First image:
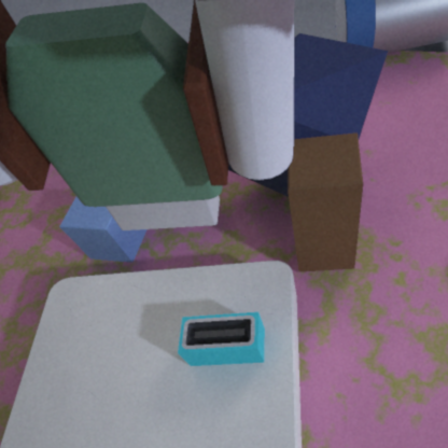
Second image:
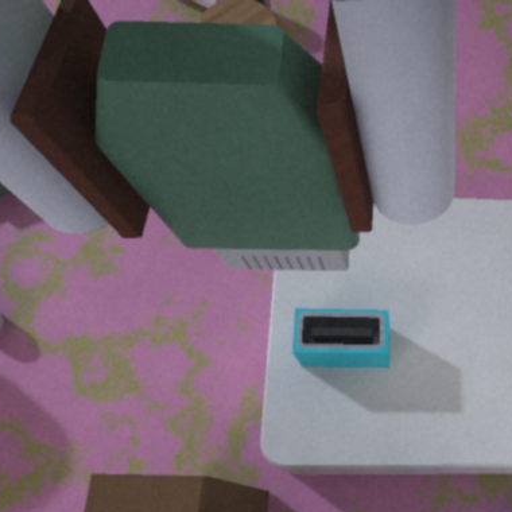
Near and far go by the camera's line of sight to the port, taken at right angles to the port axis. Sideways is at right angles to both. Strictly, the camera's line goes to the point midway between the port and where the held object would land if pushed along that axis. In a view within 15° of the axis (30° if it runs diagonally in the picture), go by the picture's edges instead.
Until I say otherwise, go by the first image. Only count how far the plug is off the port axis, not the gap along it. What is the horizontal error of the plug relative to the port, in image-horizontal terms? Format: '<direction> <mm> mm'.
right 4.5 mm
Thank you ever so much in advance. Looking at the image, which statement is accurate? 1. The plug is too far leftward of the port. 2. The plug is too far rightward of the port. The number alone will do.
2
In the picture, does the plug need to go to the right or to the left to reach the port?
It needs to go to the left.
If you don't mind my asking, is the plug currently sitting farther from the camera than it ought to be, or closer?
farther
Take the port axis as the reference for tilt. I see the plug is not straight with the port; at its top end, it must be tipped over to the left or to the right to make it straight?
It must be tipped to the left.
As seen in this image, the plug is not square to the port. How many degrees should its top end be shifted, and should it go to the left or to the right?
2.0 degrees, to the left
